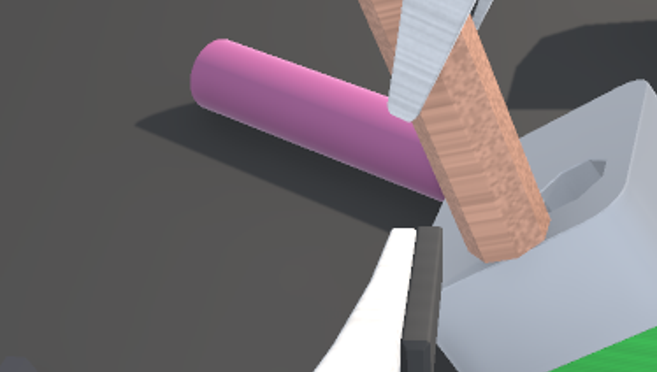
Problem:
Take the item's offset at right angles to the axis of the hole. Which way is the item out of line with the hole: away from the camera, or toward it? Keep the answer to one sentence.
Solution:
It is out of line toward the camera.

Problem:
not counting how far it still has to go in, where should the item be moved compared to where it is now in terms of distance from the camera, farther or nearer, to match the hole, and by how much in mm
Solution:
farther, 10.2 mm

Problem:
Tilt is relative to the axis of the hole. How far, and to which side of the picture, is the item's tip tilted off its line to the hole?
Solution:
11.7° to the left

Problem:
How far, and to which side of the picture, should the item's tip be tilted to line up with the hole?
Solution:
11.7° to the right

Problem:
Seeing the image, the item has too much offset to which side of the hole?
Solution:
The left

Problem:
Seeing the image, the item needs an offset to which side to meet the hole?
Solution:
The right

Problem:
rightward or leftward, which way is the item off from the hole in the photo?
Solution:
leftward

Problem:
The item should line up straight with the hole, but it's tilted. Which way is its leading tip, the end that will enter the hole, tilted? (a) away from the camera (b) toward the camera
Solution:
a

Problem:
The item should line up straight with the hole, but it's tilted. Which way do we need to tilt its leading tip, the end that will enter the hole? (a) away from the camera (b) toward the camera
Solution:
b

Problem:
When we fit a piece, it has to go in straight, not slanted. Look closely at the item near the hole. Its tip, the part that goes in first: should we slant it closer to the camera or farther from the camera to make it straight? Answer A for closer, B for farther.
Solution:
A
